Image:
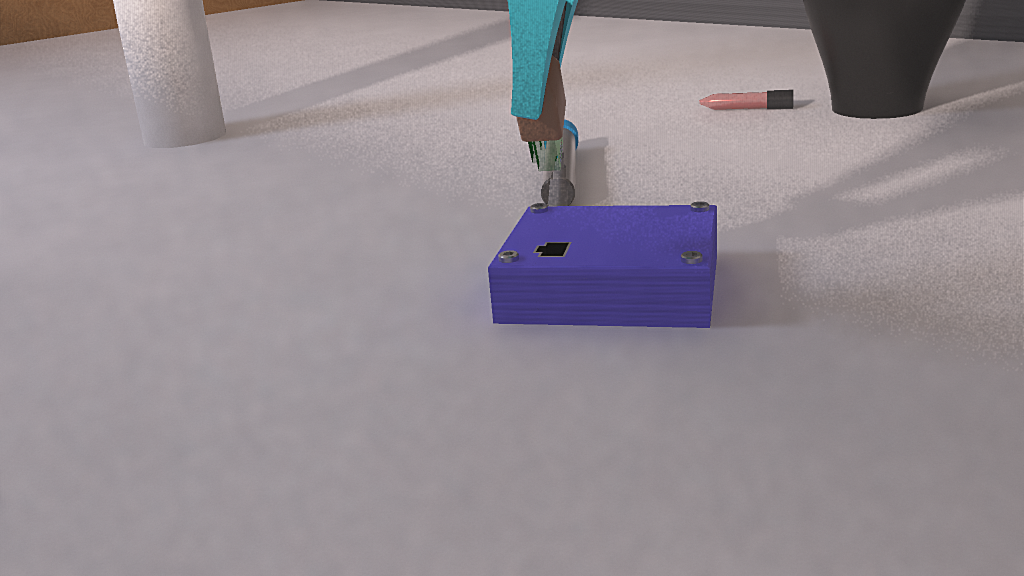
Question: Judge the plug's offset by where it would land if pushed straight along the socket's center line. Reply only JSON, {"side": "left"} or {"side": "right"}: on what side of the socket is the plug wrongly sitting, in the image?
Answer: {"side": "right"}

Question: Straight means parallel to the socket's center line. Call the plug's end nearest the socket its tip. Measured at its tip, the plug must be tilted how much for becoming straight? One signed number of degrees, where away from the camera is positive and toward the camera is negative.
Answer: -30°

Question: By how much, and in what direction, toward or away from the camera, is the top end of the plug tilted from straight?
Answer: 30° toward the camera

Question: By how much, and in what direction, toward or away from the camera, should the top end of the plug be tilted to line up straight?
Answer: 30° away from the camera

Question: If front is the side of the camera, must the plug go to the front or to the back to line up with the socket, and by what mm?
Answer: To the back, 1.6 mm.

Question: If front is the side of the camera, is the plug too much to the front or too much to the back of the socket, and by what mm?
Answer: Too much to the front, 1.6 mm.

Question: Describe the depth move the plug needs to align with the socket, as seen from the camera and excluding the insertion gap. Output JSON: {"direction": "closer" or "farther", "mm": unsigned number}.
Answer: {"direction": "farther", "mm": 1.6}

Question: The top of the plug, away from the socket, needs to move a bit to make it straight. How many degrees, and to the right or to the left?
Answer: 5° to the right

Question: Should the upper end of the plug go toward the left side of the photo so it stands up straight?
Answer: No
